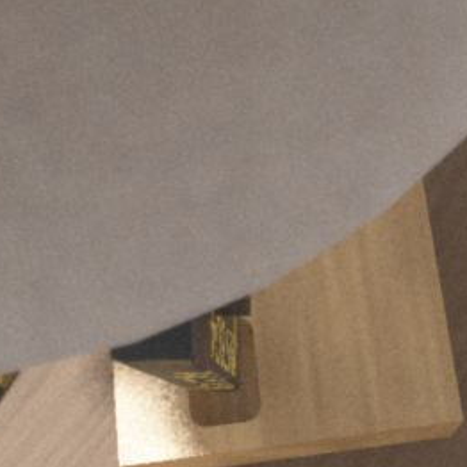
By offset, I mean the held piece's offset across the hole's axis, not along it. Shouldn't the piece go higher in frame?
No

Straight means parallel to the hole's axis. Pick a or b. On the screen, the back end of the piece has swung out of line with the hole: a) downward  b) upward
a

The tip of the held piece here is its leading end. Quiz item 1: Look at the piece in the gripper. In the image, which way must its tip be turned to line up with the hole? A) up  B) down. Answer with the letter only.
B

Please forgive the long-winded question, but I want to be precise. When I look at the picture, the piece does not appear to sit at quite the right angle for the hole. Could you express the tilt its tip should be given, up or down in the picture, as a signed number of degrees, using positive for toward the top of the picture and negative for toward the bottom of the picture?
-7.2°

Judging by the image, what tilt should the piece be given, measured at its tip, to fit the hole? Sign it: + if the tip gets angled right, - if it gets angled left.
2.9°

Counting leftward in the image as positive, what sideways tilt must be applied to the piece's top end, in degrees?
2.9°

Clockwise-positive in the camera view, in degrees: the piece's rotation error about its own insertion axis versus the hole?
7.8°
